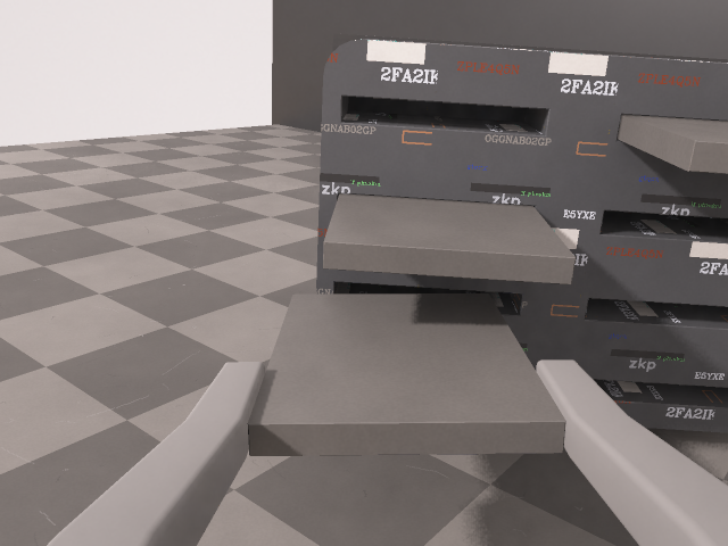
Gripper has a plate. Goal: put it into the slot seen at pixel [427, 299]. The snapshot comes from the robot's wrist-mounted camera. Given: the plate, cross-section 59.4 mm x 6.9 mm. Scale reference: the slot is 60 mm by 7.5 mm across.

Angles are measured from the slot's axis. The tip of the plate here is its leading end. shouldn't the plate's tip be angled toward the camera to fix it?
yes

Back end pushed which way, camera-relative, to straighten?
Away from the camera.

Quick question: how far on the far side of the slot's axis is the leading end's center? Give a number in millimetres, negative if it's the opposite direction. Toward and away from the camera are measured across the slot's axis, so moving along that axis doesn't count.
-3.0

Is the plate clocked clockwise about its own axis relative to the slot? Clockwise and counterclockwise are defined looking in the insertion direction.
no

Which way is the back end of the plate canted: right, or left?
It's canted right.

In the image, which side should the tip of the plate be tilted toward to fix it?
Right

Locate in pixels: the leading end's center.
[391, 304]

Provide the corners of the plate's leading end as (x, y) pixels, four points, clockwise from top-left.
[293, 294], [488, 293], [487, 314], [293, 315]

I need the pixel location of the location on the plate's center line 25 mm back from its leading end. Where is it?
[394, 332]

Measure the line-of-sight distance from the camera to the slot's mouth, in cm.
21.8 cm

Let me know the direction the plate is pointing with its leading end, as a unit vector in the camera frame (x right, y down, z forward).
[-0.02, -0.27, 0.96]

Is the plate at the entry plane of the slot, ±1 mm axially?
no

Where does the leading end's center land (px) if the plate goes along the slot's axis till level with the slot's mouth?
[391, 292]

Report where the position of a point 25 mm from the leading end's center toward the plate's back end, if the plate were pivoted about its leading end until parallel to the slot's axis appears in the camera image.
[390, 338]
